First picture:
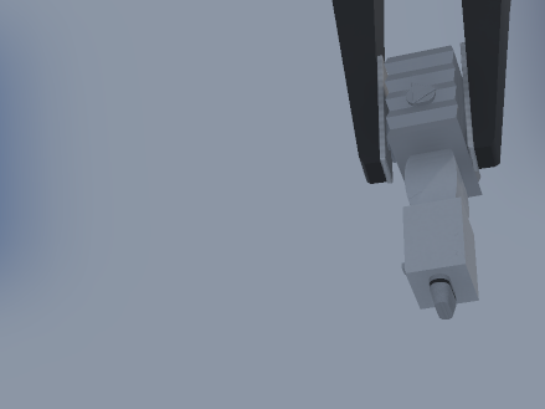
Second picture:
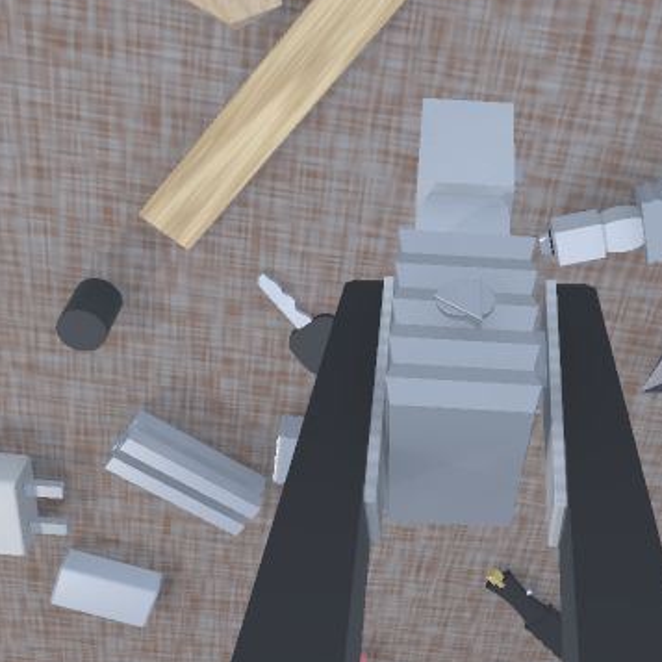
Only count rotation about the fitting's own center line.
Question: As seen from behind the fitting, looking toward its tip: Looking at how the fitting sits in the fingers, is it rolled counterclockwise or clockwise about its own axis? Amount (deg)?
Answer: clockwise, 3°
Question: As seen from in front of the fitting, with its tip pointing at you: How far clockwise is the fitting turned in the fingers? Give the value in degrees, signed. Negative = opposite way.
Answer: -3
